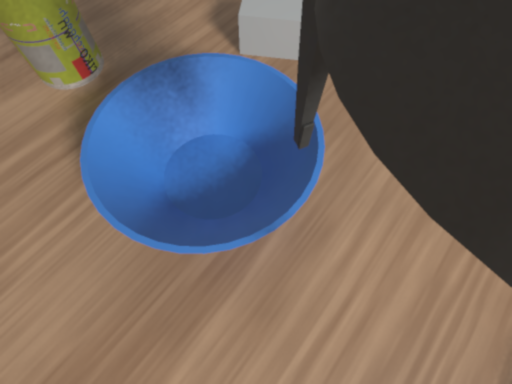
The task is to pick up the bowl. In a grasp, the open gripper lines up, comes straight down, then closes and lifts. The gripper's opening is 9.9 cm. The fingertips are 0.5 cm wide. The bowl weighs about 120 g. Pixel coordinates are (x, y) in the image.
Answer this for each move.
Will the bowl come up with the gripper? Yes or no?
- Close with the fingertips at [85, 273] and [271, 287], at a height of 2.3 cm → No
